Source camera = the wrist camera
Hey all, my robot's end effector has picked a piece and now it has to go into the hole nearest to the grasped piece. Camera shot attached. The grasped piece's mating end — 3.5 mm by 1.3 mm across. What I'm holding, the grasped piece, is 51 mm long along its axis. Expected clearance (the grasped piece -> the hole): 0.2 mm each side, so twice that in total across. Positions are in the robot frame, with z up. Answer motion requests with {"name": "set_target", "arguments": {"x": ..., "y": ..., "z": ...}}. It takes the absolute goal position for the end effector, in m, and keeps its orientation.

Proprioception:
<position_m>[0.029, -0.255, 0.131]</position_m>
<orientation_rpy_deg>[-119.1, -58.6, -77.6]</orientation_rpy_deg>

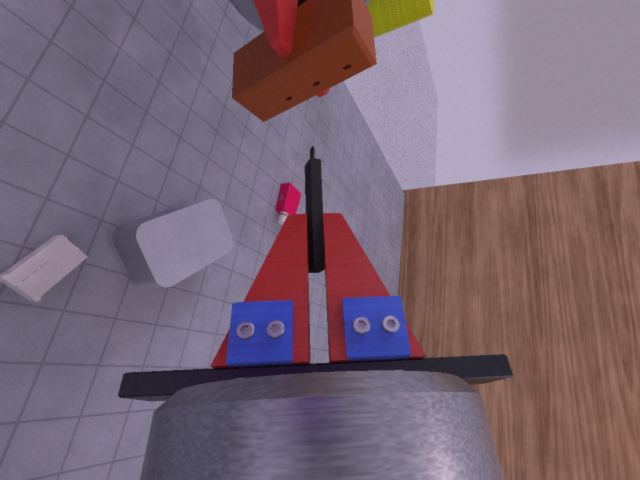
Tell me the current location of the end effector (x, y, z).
[0.029, -0.255, 0.131]
